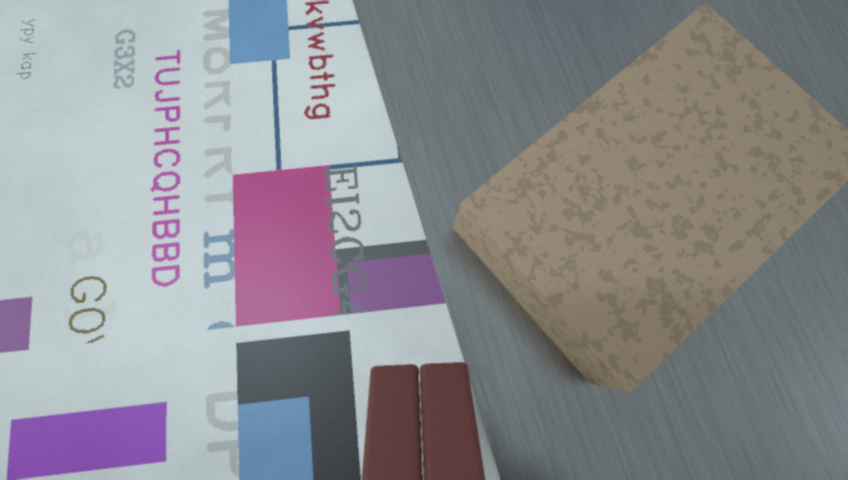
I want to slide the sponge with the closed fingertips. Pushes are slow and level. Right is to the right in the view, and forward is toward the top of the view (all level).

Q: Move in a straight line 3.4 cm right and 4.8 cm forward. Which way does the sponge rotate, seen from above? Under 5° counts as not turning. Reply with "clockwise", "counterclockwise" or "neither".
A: clockwise

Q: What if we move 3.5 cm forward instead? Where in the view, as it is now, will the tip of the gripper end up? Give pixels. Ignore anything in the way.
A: (420, 260)

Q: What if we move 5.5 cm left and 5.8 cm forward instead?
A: (229, 185)

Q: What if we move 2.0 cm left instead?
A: (344, 392)

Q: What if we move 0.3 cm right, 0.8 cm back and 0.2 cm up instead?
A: (431, 424)

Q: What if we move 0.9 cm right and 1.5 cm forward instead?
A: (453, 336)
